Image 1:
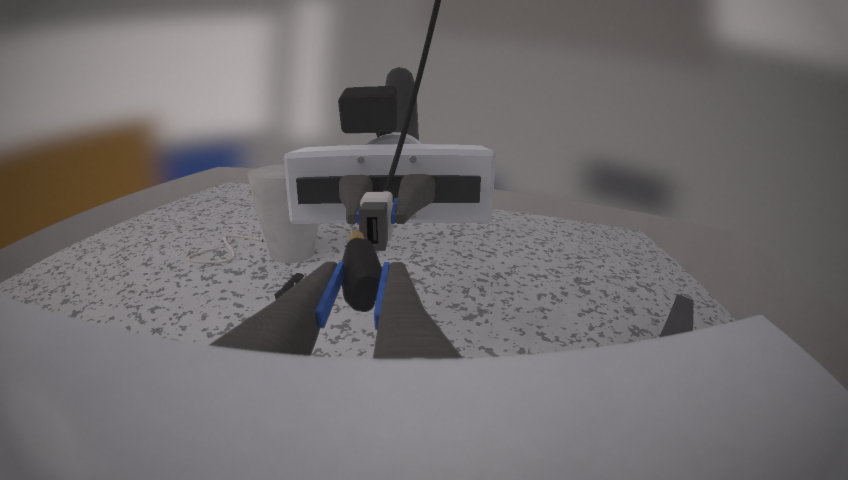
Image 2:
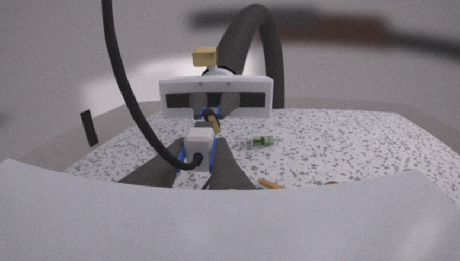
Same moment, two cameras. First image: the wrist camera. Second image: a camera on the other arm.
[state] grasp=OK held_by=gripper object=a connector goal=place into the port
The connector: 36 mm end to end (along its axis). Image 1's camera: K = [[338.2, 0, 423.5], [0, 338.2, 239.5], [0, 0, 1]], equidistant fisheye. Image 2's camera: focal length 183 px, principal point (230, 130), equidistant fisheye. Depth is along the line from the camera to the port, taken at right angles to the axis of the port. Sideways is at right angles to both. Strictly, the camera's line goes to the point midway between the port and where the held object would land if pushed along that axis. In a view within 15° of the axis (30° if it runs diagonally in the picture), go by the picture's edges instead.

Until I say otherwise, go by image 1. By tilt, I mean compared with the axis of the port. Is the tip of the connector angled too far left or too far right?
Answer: Too far left
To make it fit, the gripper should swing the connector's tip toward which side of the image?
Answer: Right
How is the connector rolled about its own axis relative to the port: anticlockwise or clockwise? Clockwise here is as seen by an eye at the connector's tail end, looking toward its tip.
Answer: Clockwise
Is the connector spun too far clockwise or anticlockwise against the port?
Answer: clockwise
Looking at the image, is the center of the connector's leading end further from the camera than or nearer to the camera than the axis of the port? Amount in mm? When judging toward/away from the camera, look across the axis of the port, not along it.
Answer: Further, 3 mm
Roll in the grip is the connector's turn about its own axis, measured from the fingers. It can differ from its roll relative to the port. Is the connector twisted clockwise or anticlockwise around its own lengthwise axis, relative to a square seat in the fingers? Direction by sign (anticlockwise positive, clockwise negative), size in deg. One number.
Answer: -20
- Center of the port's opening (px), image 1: (372, 230)
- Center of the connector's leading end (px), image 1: (352, 245)
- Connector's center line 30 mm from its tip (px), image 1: (362, 284)
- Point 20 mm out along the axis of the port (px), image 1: (366, 247)
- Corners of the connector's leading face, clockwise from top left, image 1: (351, 229), (362, 232), (354, 259), (343, 257)
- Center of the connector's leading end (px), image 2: (215, 126)
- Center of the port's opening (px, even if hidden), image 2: (205, 134)
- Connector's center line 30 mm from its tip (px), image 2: (209, 116)
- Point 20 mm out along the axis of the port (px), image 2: (208, 123)
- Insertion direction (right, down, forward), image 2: [0.00, 0.38, -0.92]
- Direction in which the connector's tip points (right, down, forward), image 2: [0.27, 0.31, -0.91]
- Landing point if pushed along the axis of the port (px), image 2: (213, 135)
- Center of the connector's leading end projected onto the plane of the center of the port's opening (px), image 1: (359, 231)
